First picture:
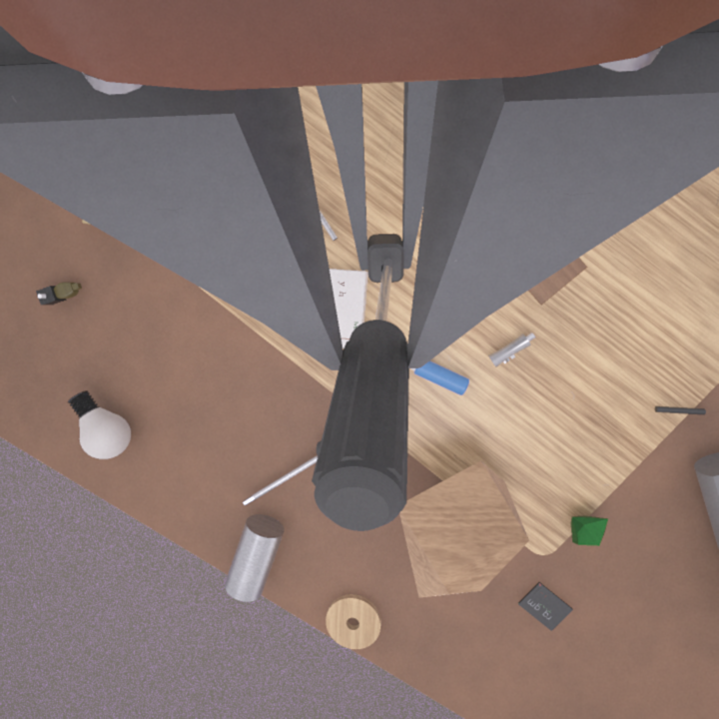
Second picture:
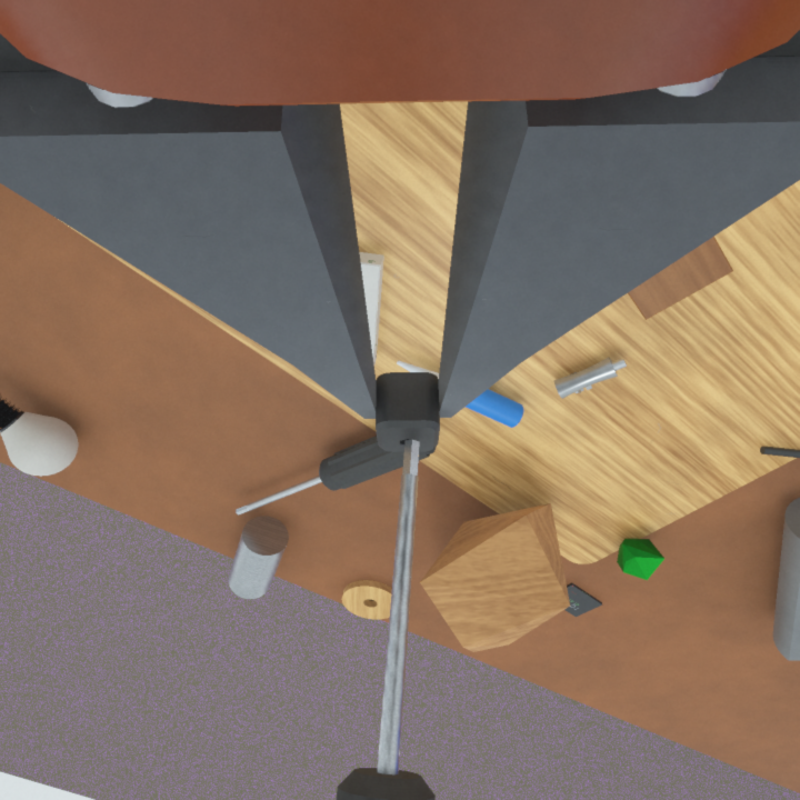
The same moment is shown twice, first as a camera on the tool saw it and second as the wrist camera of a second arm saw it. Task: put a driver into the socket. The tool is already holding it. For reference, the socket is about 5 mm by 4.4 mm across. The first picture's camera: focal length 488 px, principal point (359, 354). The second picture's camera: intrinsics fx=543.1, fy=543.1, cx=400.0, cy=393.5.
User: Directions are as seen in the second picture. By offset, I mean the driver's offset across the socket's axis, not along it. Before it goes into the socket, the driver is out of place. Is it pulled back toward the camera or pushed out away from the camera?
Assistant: Pulled back

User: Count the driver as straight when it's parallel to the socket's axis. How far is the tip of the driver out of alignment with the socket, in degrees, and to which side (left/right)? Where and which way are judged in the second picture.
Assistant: 4.8 degrees, right

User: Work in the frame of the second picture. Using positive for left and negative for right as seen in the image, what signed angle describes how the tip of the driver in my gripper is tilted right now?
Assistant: -4.8°

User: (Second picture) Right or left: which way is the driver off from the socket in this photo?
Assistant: It's off to the right.
